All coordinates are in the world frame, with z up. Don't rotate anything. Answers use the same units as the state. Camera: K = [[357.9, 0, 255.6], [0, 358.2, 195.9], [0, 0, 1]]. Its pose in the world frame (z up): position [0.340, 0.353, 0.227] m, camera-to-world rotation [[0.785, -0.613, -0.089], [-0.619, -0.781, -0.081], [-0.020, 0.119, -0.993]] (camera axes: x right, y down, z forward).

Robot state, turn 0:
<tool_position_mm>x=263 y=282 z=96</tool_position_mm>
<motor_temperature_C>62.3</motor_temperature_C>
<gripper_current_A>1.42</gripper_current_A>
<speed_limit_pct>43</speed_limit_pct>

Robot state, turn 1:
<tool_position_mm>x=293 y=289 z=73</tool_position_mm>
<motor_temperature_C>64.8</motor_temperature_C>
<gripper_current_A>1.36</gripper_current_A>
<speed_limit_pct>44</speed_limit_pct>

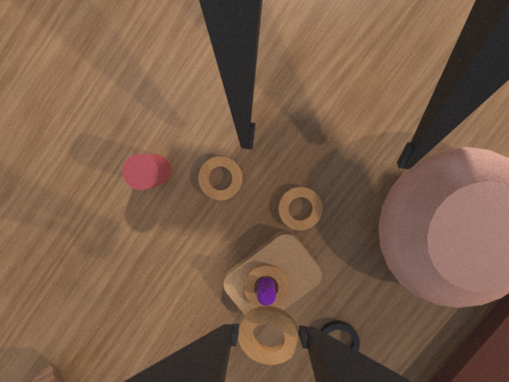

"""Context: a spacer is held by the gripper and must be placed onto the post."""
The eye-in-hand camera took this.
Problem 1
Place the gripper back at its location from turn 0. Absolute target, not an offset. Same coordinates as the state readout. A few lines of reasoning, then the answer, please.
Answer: Now at x=293 y=289 z=73
Move by x=-30 y=-7 z=23
x: 293 - 30 = 263
y: 289 - 7 = 282
z: 73 + 23 = 96
=> x=263 y=282 z=96
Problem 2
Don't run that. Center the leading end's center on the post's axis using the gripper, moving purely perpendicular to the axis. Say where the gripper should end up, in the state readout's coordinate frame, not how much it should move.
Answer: x=292 y=290 z=73
